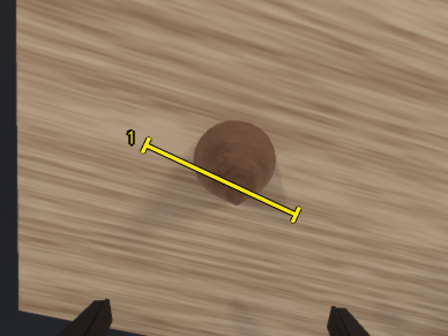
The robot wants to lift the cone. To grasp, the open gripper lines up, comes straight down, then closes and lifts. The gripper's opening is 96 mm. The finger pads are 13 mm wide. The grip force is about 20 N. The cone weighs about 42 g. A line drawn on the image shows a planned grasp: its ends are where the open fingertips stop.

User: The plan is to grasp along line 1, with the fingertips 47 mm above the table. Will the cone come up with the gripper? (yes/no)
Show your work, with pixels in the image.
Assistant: Open fingertips: (145, 145) and (295, 214)
Way in: clear.
The fingers overlap it by 24 mm from their tips.
Width at the pads: 22 mm
Once gripped, the pads press on it about 20° from head-on.
Weight: about 42 g
Center of mass: (235, 170), 1 mm horizontally from the middle of where it's gripped
The pads can hold that.
Answer: yes
